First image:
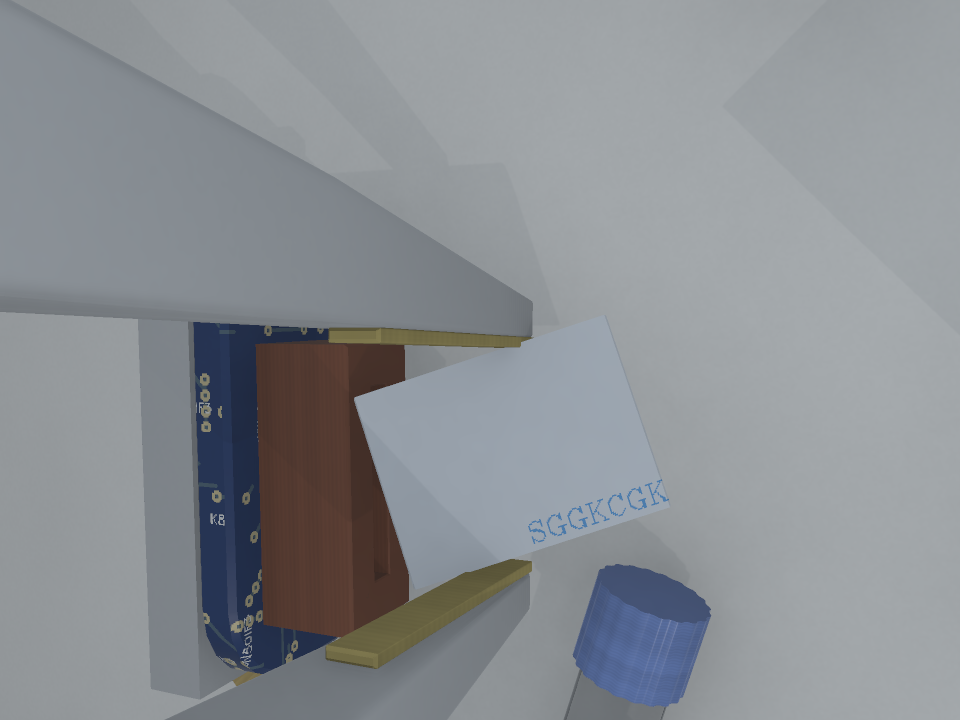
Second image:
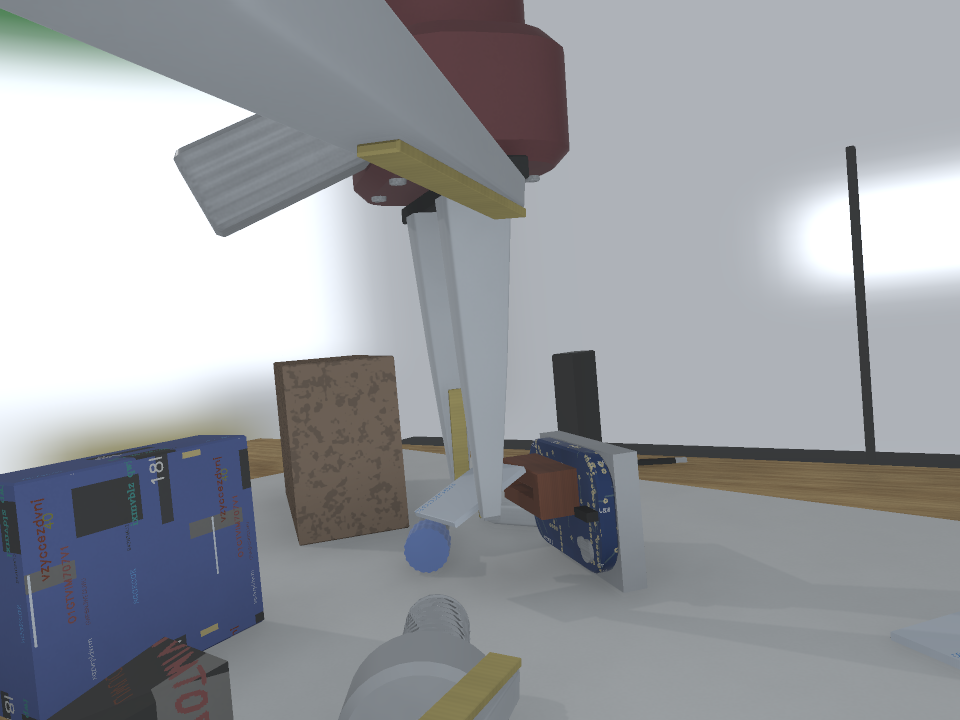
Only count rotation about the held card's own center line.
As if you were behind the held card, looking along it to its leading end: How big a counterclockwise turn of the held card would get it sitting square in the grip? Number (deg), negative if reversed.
3.8
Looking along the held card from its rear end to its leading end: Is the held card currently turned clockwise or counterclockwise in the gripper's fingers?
Clockwise
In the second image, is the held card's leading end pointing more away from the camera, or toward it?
Away
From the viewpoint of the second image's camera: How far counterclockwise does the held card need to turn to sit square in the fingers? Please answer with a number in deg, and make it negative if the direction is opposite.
3.8
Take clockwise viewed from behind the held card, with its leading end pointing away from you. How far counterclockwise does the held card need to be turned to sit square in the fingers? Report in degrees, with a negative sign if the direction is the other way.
3.8
